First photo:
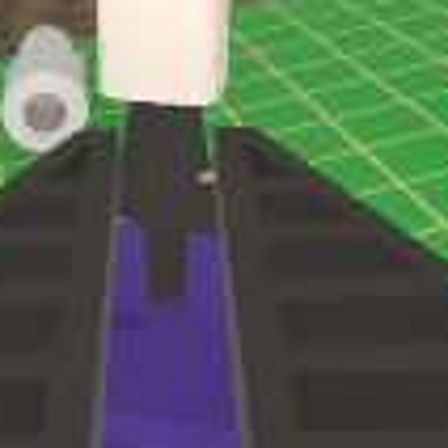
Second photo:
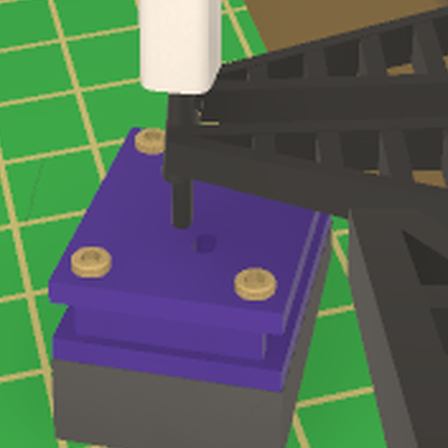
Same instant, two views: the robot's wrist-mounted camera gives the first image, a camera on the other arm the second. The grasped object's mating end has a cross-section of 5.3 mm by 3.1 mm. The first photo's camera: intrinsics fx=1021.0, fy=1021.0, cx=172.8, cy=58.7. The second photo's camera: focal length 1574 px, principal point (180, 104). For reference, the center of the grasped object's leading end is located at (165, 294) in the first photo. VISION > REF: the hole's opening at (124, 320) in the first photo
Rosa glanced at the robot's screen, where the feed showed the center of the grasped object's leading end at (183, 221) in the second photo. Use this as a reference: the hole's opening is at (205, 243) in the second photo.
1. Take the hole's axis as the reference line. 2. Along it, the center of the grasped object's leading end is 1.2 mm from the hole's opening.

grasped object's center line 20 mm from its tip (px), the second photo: (182, 116)

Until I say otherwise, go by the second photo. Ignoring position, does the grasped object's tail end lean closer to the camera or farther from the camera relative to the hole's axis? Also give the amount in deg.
0 degrees
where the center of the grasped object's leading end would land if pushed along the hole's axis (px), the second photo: (183, 227)

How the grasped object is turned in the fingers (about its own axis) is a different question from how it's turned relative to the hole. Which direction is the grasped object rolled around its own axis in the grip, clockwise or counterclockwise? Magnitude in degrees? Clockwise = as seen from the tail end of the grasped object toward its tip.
14 degrees clockwise
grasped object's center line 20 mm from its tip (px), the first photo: (165, 147)
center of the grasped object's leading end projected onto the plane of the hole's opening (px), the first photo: (166, 302)

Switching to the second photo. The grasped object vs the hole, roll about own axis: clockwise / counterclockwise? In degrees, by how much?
0 degrees

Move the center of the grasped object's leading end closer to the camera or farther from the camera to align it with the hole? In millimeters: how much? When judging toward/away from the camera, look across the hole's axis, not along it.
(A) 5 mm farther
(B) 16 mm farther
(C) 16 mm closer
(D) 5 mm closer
D

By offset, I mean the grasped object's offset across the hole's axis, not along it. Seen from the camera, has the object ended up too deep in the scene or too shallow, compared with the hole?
Too deep
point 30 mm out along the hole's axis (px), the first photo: (117, 88)
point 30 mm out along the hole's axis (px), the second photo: (204, 83)
